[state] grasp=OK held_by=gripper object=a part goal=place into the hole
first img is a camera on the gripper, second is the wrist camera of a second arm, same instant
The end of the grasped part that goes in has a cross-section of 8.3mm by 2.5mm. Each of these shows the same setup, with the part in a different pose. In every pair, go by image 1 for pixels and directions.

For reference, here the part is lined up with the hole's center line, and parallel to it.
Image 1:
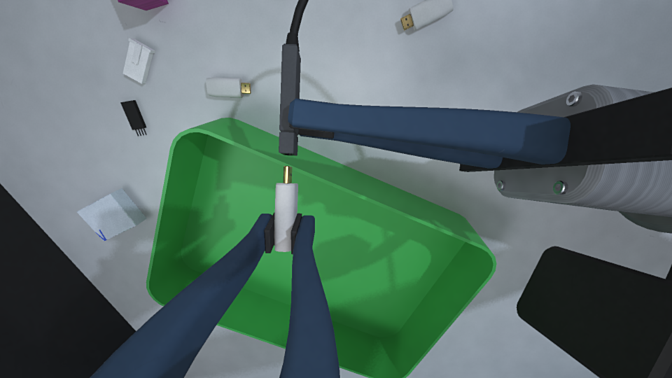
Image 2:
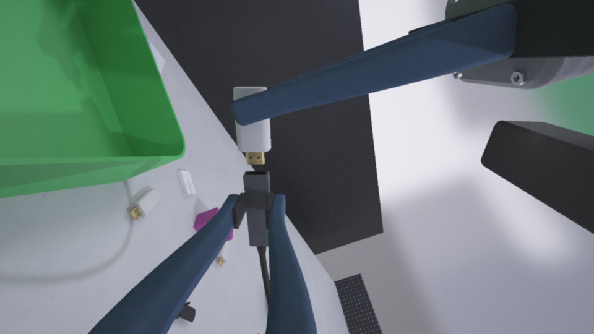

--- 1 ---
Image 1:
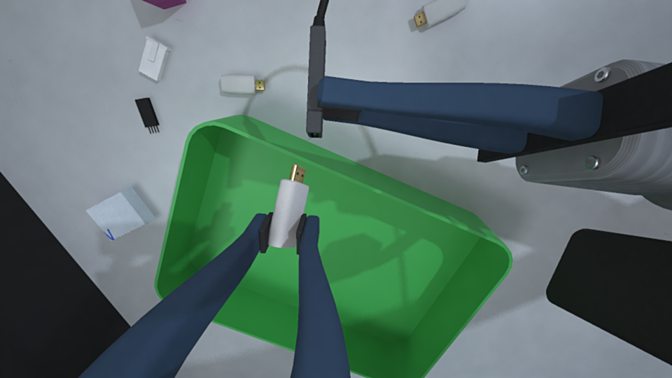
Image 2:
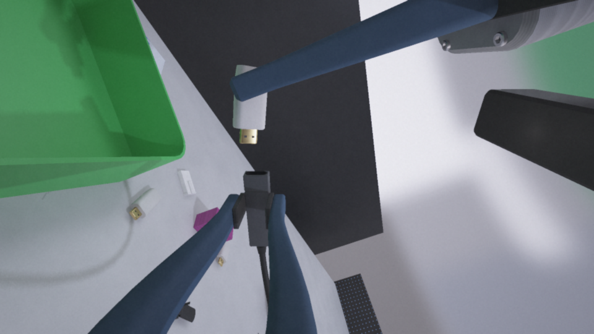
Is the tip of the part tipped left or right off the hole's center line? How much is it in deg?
Right, 10°
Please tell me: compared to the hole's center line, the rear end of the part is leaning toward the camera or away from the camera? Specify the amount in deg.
Toward, 5°
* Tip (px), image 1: (299, 166)

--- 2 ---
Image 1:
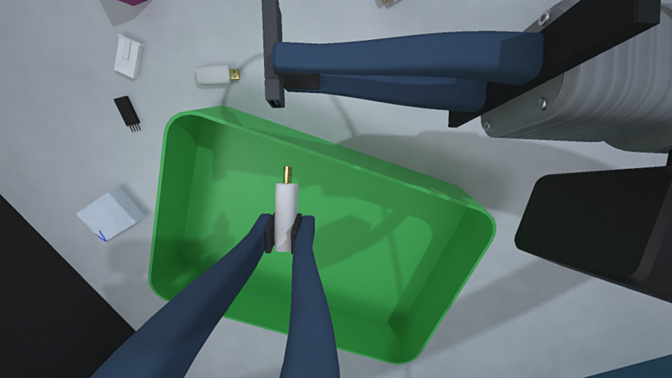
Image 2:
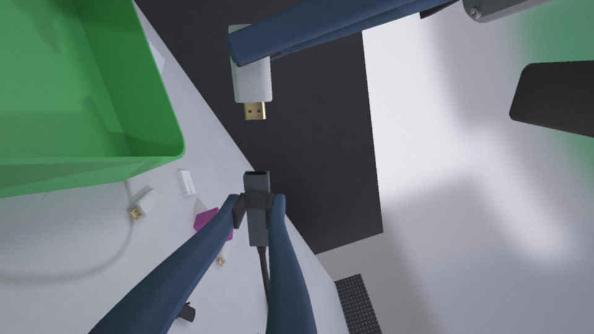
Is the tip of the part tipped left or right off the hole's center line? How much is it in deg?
Right, 4°
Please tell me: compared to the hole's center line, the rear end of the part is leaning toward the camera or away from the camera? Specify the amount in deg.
Away, 3°
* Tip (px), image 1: (288, 166)

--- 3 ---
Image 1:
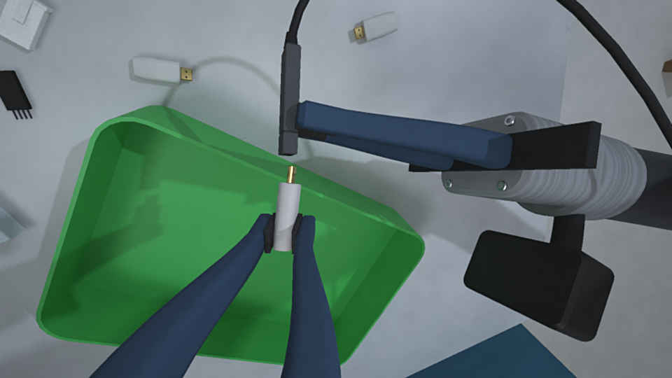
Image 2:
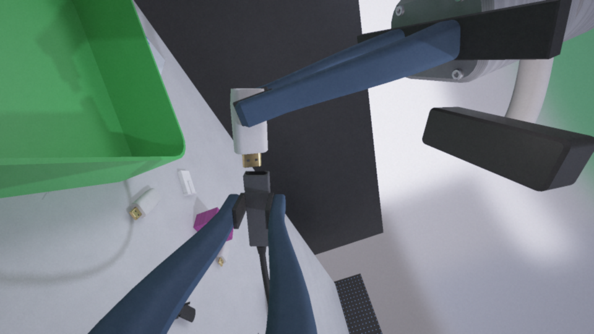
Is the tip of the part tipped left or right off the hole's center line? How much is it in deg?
Right, 4°
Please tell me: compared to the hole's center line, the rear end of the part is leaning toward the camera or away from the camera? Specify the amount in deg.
Toward, 1°
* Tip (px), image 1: (292, 166)

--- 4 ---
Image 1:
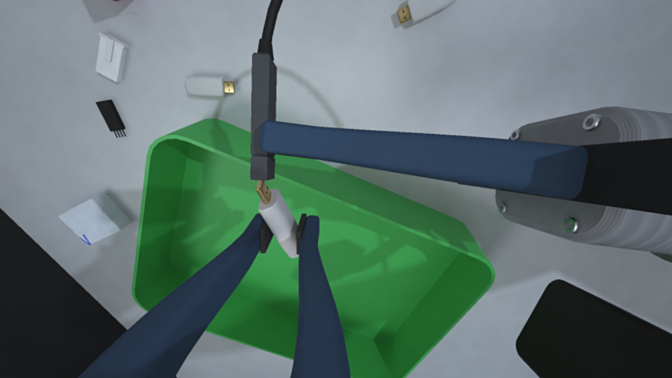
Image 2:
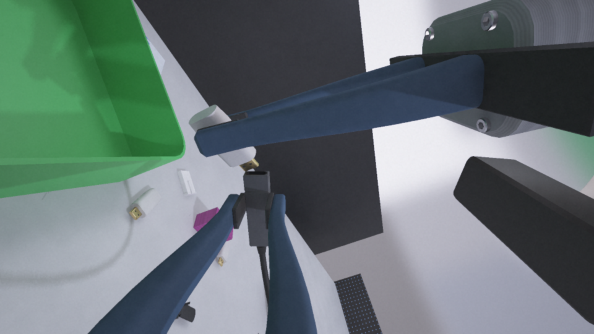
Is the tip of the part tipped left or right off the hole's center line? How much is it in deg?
Left, 28°
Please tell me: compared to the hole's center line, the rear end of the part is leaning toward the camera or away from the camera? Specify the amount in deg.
Away, 22°
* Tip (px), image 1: (259, 184)
